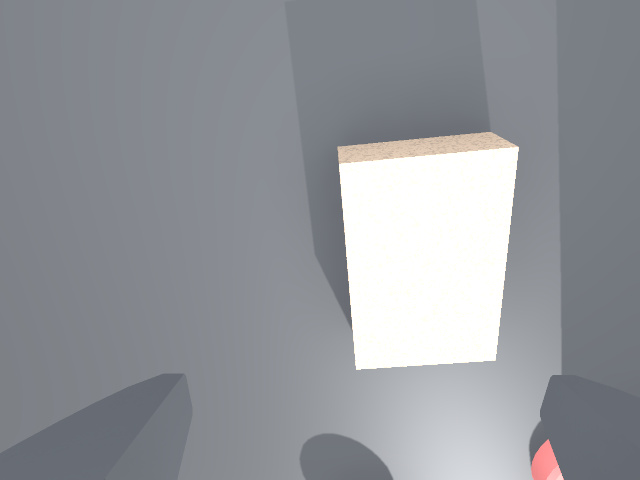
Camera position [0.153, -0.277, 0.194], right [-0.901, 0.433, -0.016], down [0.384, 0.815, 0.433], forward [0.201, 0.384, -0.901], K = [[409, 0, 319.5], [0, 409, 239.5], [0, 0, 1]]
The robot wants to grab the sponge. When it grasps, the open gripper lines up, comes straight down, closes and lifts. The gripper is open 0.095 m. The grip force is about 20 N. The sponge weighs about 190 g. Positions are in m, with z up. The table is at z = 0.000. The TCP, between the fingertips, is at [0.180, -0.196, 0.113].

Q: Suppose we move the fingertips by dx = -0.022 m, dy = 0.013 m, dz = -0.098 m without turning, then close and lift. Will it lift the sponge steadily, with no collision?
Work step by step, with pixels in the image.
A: Open fingertips: [304, 241] and [500, 241]
Their height above the table: 0.014 m
Way in: clear.
The fingers overlap it by 0.017 m from their tips.
Width at the pads: 0.073 m
Once gripped, the pads press on it about 5° from head-on.
Weight: about 190 g
Center of mass: [419, 257], 0.008 m horizontally from the middle of where it's gripped
The pads can hold that.
Answer: Yes

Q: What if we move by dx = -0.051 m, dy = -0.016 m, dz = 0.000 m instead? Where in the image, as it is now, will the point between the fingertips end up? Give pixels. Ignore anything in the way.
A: [545, 276]

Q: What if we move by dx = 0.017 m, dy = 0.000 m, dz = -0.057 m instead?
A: [314, 296]

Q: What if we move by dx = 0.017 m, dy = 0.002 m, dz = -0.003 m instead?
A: [311, 408]

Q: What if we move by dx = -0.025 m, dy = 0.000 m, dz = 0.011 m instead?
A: [468, 397]
